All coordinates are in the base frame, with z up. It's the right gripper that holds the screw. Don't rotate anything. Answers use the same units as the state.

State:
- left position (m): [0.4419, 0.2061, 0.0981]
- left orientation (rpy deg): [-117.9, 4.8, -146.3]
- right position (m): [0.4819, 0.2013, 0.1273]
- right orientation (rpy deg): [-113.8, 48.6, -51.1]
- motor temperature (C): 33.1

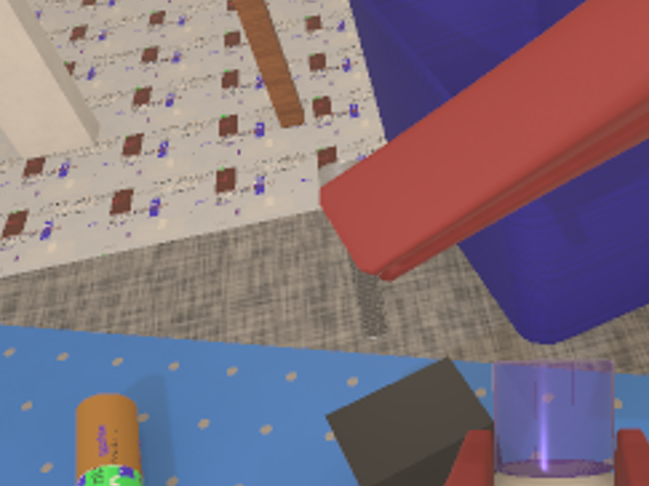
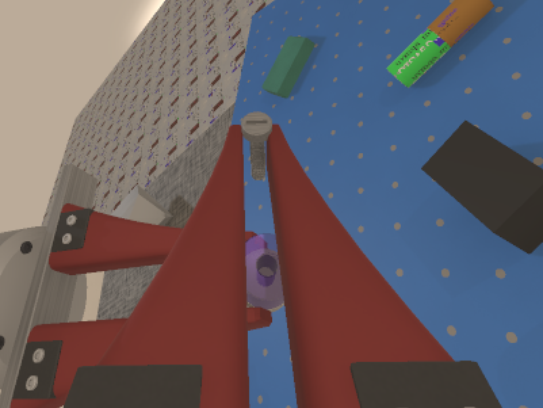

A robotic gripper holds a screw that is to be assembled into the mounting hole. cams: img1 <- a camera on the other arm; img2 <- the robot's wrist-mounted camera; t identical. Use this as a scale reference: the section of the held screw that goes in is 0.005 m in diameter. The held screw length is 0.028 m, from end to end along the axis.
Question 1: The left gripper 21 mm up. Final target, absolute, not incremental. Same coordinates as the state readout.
[0.4419, 0.2061, 0.1191]
